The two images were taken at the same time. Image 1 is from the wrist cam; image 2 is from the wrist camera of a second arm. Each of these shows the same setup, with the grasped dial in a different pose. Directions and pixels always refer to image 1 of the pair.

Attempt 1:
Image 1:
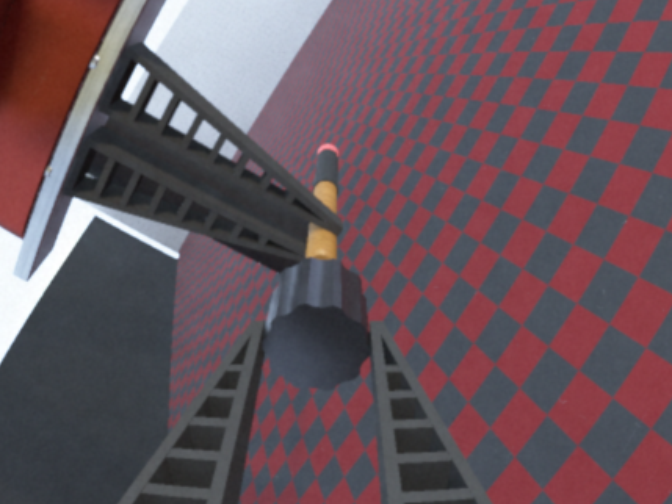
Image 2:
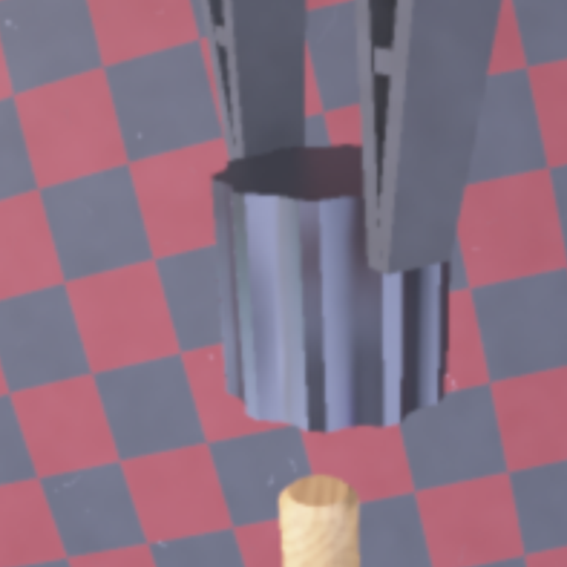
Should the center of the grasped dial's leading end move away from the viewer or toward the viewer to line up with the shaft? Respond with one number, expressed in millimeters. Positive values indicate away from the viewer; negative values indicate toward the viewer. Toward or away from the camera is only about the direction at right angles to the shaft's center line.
-2.8
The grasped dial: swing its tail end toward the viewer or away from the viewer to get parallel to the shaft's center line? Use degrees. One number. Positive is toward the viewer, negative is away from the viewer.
0
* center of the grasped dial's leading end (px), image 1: (319, 298)
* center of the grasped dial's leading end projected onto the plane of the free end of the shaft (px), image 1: (320, 275)
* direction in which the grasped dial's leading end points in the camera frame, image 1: [0.00, -0.35, 0.94]

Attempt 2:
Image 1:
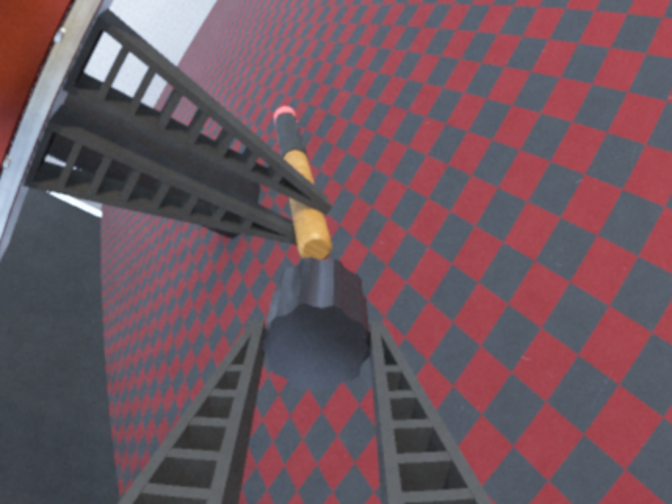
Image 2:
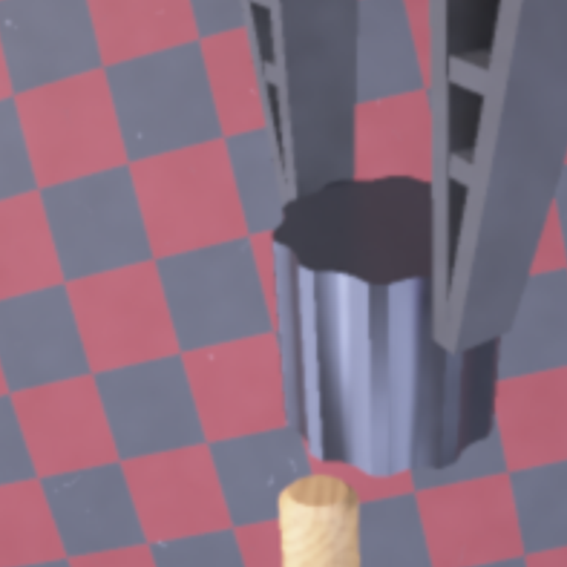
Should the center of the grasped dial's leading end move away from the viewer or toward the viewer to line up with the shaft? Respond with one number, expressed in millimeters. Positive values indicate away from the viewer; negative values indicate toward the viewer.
-9.3
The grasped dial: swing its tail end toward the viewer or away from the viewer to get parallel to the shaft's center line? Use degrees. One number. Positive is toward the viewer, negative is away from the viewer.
-7
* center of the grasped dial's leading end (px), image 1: (319, 298)
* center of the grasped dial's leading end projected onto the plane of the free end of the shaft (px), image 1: (315, 281)
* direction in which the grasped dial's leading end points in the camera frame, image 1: [0.00, -0.35, 0.94]

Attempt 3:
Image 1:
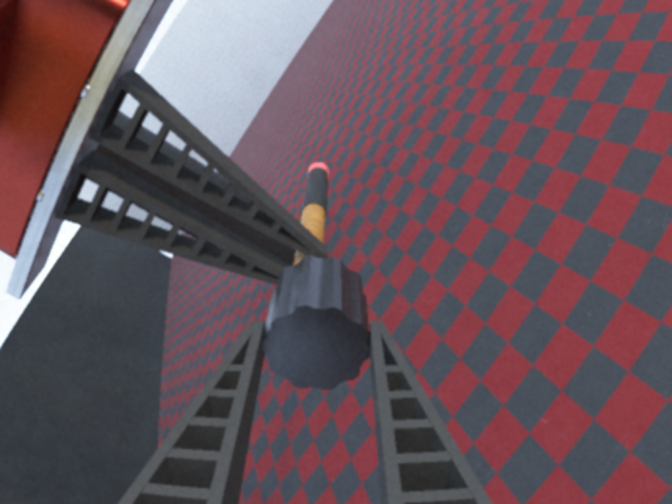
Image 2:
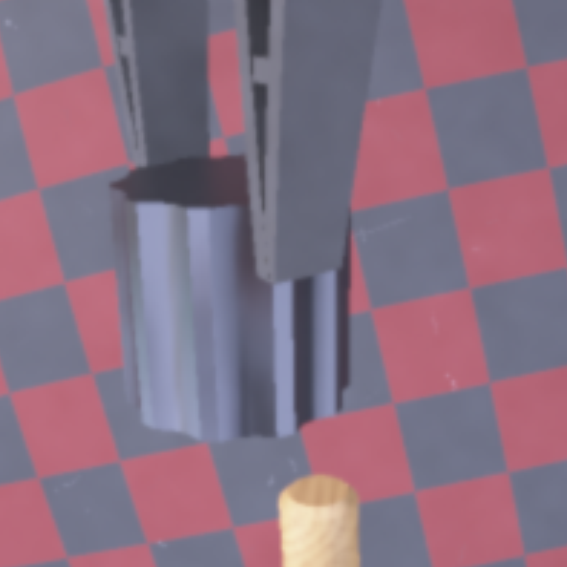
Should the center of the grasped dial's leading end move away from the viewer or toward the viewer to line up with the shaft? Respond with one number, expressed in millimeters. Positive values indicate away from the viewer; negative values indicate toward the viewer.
+6.9
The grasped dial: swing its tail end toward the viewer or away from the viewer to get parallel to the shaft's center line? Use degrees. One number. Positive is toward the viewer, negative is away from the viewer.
+2
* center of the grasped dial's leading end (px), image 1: (319, 296)
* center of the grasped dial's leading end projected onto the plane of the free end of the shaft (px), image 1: (320, 274)
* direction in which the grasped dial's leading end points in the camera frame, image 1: [0.01, -0.38, 0.93]

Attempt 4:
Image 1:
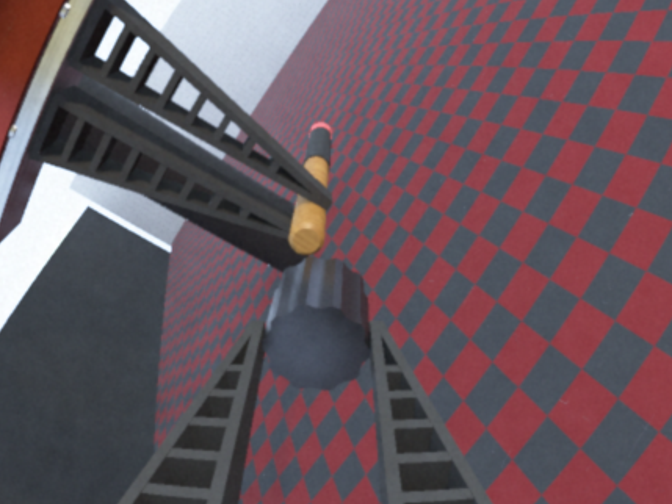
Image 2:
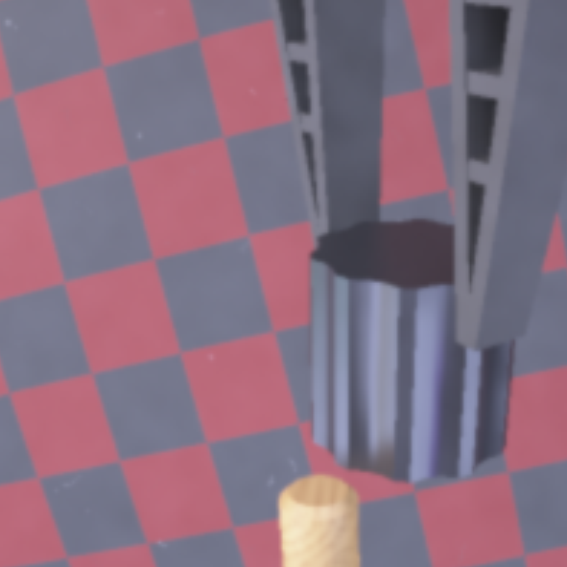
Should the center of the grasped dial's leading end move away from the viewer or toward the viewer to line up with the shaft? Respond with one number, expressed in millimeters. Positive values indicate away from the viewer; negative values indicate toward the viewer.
-14.4
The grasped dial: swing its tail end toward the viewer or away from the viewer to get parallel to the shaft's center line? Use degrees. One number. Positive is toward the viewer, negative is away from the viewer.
+1
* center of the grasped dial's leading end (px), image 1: (321, 297)
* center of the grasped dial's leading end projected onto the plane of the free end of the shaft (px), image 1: (321, 294)
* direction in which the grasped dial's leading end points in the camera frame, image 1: [0.03, -0.36, 0.93]
